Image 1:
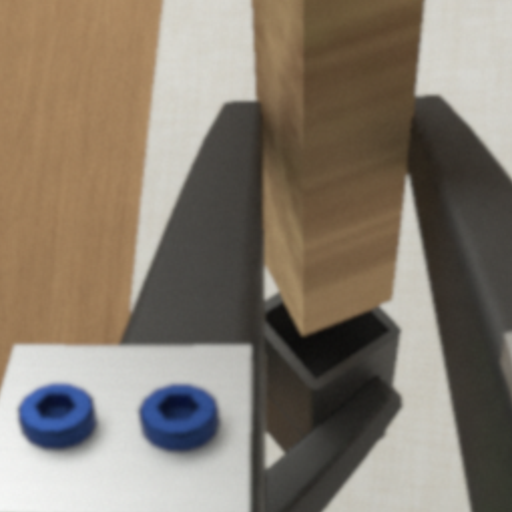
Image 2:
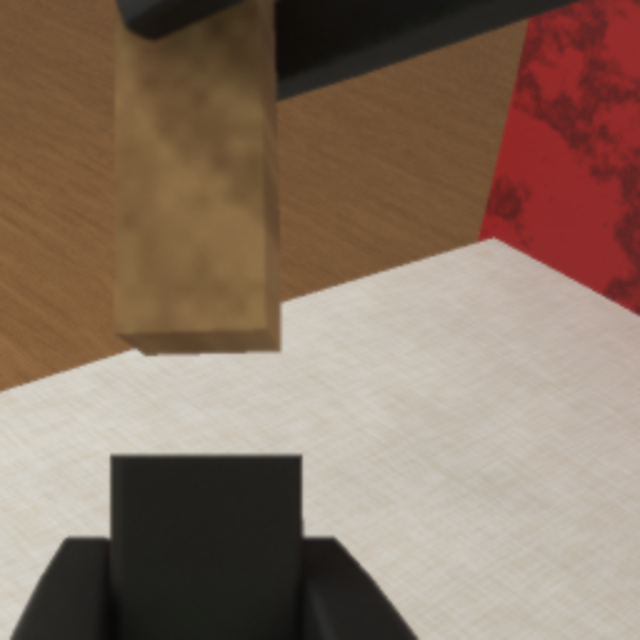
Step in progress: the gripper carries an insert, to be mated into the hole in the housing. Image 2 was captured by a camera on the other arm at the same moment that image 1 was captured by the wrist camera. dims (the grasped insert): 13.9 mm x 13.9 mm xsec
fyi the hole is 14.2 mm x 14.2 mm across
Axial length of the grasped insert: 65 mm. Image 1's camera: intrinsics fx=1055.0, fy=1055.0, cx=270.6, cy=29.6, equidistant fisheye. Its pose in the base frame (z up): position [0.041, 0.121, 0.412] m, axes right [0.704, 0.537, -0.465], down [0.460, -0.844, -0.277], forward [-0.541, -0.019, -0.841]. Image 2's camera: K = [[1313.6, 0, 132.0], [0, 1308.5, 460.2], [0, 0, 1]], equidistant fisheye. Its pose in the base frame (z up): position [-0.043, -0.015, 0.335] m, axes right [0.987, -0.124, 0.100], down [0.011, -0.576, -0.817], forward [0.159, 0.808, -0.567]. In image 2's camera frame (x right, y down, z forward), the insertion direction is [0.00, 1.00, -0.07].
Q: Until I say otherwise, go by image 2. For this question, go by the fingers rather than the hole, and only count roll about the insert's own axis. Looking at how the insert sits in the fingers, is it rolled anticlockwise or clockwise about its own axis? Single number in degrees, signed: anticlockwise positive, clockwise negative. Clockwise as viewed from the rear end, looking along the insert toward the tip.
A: 22.4
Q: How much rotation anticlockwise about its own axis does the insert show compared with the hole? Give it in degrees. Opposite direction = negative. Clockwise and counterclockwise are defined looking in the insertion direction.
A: -12.3
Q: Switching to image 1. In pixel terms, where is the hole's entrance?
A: (325, 323)
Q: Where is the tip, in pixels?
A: (326, 281)
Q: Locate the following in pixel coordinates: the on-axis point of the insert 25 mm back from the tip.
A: (330, 168)
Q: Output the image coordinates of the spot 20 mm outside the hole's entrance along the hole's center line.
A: (327, 245)
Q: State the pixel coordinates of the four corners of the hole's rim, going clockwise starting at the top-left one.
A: (259, 315), (333, 270), (390, 330), (315, 379)
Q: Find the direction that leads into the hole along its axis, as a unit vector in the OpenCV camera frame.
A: [0.02, 0.75, 0.67]
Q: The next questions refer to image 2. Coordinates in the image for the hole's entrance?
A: (202, 460)
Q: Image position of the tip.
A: (201, 343)
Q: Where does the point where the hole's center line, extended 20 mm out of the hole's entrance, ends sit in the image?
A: (201, 254)
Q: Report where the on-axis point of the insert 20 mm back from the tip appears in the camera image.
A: (200, 144)
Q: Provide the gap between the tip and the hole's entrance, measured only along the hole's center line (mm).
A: 11.3 mm
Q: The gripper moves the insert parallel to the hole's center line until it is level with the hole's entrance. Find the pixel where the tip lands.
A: (202, 460)
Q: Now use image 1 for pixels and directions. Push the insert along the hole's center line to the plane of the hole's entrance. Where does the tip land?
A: (325, 322)
